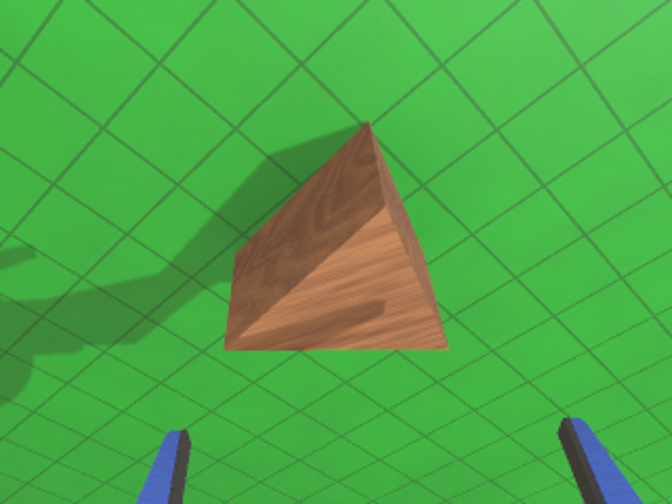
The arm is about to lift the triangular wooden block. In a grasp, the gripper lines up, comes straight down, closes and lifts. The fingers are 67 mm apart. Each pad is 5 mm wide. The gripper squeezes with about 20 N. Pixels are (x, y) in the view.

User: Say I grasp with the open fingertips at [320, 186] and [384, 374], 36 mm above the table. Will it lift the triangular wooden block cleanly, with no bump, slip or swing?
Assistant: Yes
